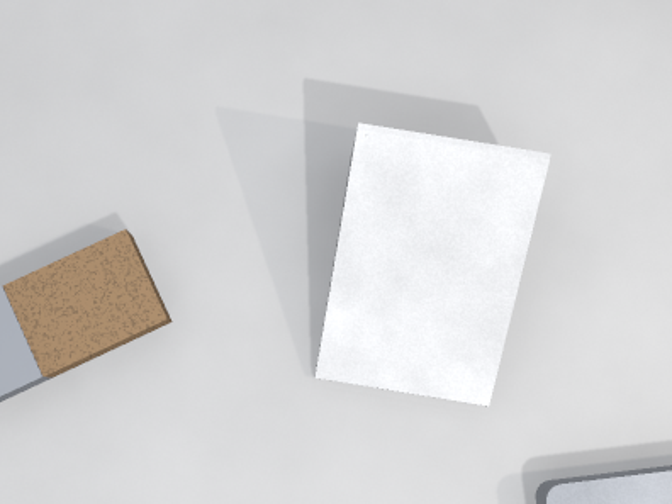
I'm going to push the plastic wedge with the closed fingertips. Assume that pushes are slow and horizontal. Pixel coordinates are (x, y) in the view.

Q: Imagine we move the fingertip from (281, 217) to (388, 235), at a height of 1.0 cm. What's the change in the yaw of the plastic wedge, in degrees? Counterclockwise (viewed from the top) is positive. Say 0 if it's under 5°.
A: 0
